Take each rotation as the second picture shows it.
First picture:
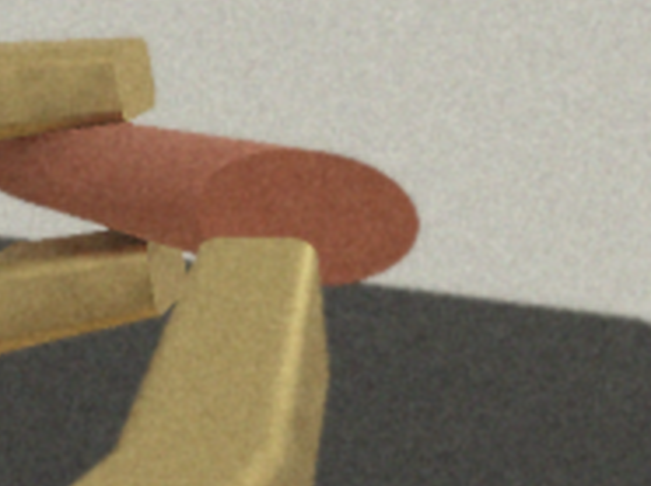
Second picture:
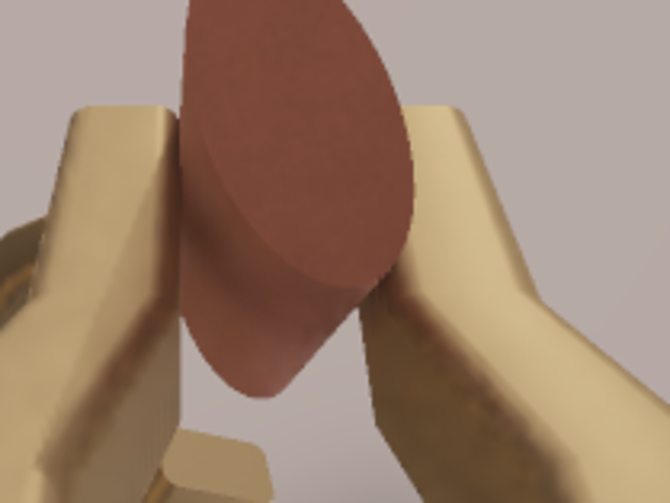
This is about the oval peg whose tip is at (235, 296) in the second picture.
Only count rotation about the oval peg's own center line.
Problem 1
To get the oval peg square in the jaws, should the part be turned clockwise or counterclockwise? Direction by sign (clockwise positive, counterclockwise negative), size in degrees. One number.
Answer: 20

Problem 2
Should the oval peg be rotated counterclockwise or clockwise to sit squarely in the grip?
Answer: clockwise
